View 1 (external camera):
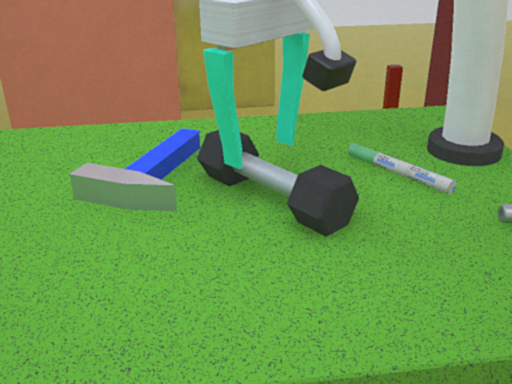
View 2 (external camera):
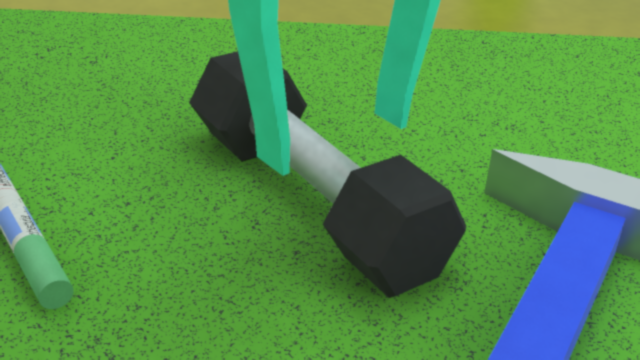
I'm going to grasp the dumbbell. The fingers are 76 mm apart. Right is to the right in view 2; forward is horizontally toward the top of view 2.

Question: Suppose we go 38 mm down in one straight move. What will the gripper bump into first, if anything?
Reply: Nothing
